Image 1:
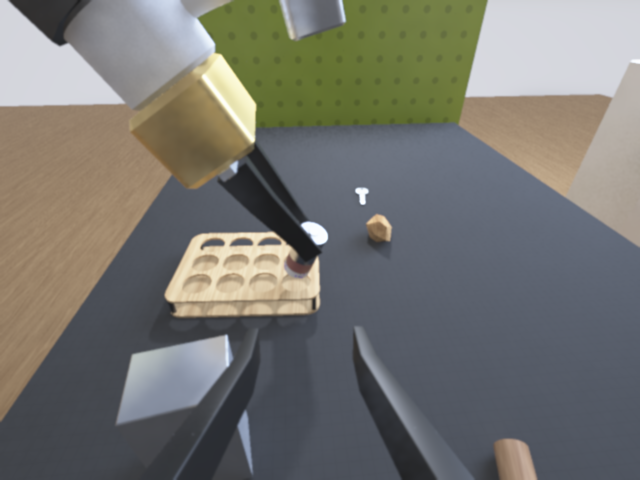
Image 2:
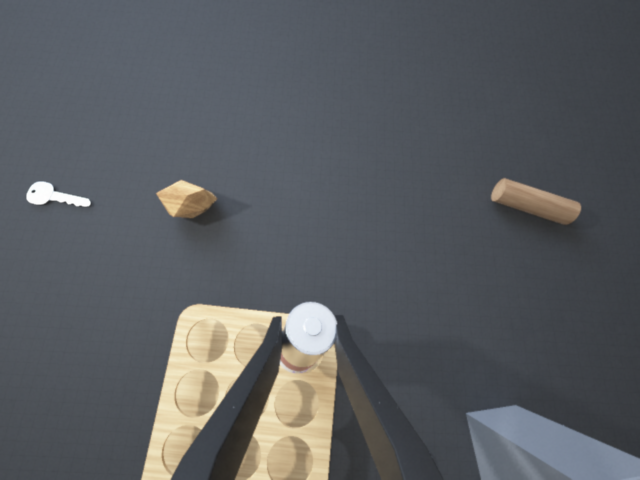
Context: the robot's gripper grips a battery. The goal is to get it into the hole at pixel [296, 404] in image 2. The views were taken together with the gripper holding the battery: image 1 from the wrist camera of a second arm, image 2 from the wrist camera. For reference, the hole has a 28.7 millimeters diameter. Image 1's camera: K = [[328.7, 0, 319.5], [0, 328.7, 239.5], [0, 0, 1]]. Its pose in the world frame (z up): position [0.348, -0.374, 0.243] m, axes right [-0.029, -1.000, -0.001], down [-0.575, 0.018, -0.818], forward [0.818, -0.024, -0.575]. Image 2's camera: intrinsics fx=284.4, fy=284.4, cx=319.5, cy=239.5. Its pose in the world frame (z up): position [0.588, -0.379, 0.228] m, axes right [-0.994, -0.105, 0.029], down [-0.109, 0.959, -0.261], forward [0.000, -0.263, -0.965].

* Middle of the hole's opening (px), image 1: [263, 282]
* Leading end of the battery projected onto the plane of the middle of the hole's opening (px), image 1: [297, 279]
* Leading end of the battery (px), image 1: [296, 268]
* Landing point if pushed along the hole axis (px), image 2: [298, 348]
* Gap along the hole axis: 14.2 mm
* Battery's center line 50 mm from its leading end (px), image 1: [313, 232]
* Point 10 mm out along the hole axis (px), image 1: [262, 274]
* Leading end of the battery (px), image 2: [297, 351]
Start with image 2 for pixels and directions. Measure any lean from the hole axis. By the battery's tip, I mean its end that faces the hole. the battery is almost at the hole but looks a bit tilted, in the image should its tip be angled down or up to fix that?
its tip should be angled up.
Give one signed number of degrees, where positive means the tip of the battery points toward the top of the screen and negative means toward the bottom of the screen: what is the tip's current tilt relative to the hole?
-19
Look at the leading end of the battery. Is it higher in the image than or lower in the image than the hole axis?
Higher
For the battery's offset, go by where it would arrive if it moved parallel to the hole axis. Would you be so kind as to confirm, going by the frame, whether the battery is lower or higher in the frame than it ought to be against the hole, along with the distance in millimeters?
Higher, 33.6 mm
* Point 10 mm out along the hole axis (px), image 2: [295, 408]
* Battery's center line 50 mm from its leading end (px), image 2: [312, 326]
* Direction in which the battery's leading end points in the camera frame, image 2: [-0.22, 0.55, 0.81]
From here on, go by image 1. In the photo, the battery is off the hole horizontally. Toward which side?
The right side
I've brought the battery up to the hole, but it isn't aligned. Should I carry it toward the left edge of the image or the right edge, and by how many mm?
The left edge, 33.6 mm
